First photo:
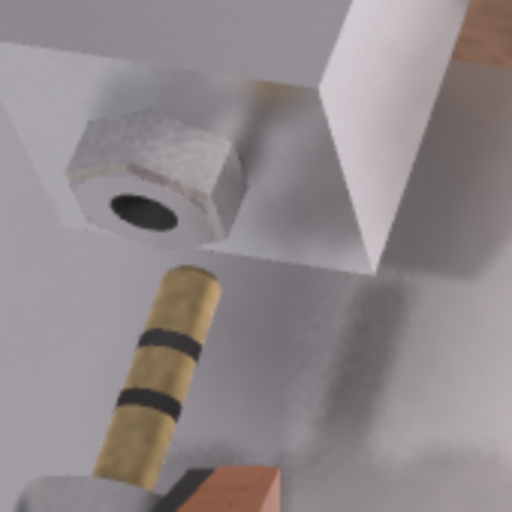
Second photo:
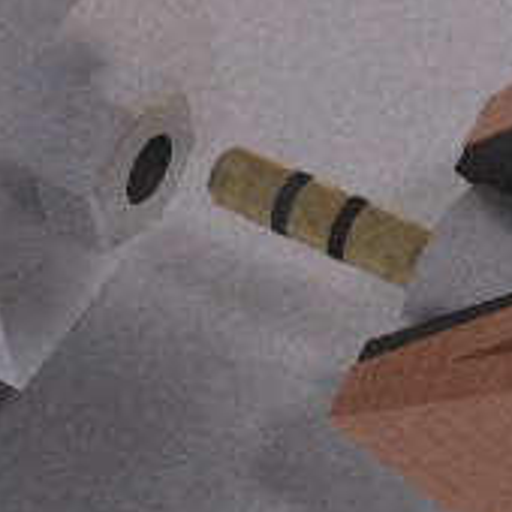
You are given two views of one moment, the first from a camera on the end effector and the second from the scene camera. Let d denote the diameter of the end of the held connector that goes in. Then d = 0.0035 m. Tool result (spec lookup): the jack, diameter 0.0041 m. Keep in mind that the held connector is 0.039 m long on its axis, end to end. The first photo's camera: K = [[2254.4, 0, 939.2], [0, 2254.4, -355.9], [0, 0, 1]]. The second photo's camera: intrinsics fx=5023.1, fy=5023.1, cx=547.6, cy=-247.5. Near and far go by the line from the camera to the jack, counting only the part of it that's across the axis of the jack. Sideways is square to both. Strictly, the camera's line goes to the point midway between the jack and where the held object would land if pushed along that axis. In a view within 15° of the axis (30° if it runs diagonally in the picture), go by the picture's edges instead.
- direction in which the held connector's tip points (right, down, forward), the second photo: [-0.87, -0.35, 0.35]
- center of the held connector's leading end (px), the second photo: (220, 171)
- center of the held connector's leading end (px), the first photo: (194, 275)
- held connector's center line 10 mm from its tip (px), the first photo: (137, 440)
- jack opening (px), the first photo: (144, 212)
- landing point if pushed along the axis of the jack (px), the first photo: (207, 245)
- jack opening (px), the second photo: (148, 169)

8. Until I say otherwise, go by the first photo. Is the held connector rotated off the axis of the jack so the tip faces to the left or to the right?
left

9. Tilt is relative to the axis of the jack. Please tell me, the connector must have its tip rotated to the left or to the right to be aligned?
To the right.
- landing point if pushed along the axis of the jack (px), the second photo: (190, 157)

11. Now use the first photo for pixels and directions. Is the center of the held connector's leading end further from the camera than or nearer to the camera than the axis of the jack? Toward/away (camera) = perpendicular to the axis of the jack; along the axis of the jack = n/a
further

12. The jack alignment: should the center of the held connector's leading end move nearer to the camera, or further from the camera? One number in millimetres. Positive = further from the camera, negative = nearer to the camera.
-1
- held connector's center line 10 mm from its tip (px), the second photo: (381, 243)

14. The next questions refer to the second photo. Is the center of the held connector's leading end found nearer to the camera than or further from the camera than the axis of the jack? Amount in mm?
4 mm further

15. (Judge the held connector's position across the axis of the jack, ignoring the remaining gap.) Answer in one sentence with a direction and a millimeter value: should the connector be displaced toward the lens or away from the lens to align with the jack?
It should be displaced 4 mm toward the lens.
